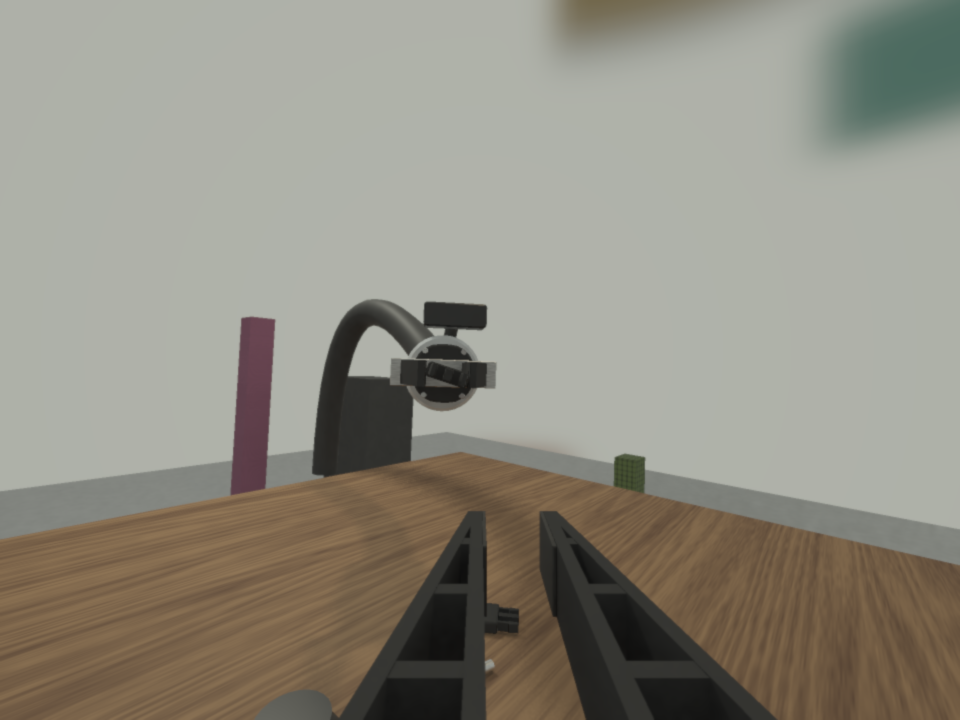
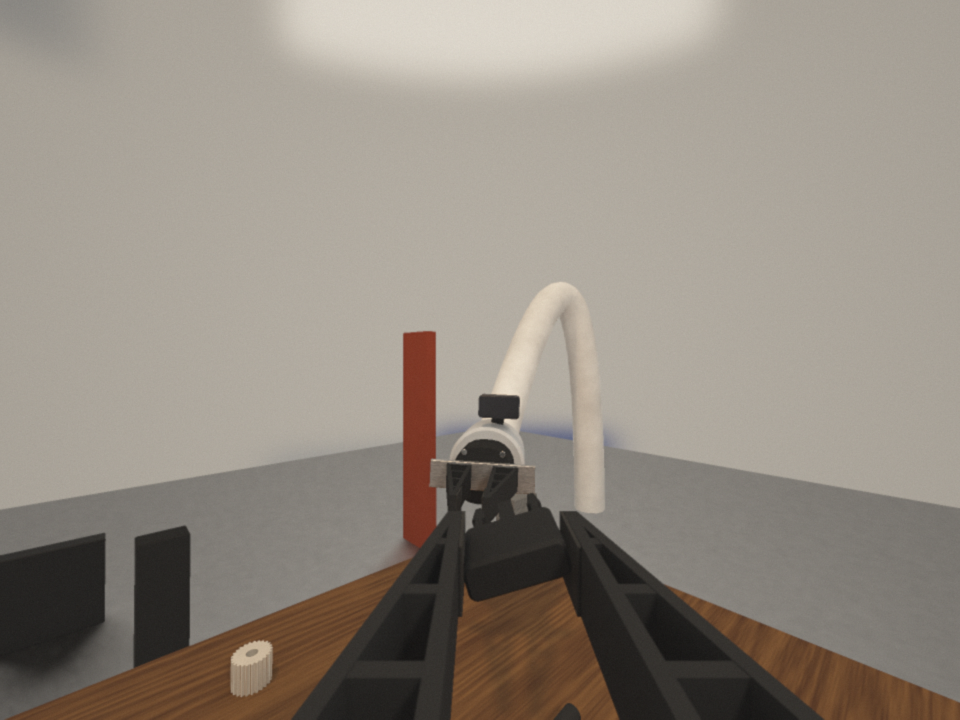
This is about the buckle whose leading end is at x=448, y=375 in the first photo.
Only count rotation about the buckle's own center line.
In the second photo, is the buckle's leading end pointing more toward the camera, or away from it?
Away

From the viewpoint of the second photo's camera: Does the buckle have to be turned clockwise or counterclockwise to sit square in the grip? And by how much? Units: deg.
Clockwise, 16°
